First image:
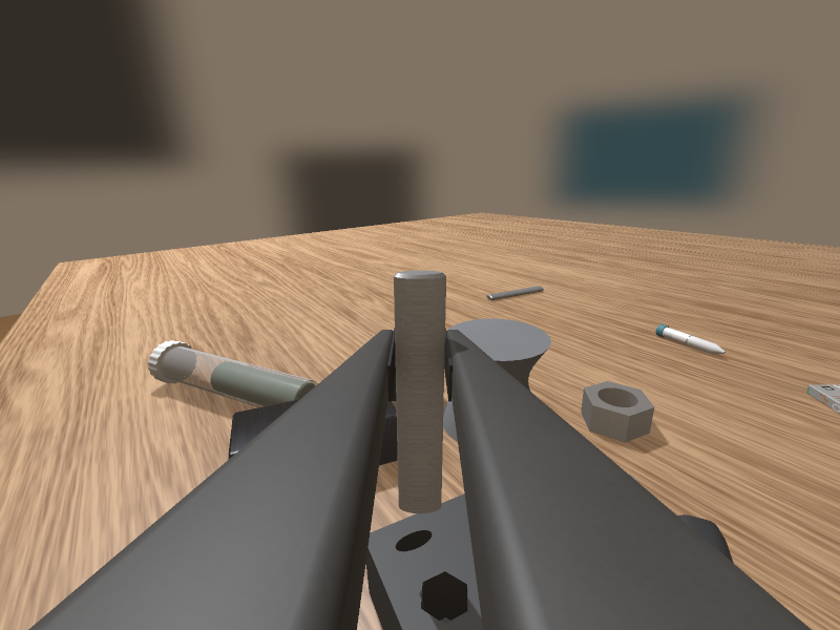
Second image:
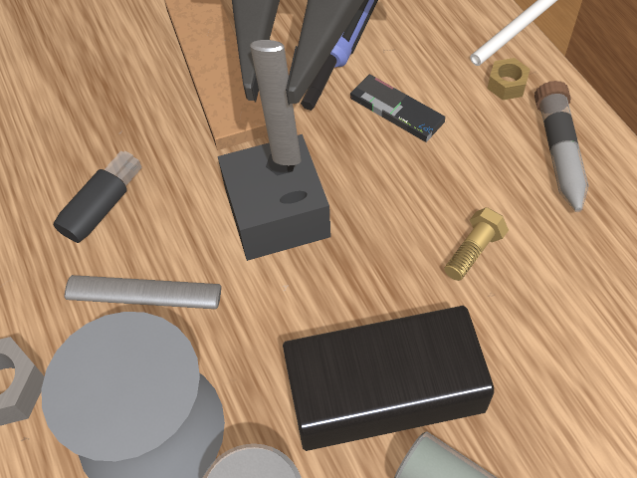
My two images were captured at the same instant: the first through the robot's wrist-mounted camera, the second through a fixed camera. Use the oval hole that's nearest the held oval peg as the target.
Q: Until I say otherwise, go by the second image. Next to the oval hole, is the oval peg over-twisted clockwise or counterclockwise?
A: clockwise
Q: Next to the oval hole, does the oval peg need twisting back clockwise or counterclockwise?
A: counterclockwise
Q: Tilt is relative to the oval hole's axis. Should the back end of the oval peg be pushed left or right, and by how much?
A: Right, 2°
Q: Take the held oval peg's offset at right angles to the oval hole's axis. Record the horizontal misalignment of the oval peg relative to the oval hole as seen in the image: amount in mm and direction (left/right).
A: 1 mm left
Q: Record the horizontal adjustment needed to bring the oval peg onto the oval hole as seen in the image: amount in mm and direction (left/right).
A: 1 mm right
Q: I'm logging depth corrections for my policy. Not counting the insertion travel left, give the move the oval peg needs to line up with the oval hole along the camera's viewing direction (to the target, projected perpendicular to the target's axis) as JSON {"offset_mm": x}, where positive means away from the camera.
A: {"offset_mm": -6}
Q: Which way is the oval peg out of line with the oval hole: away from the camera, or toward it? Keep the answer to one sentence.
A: It is out of line away from the camera.
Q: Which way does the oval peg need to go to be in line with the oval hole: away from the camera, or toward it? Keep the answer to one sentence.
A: It needs to go toward the camera.
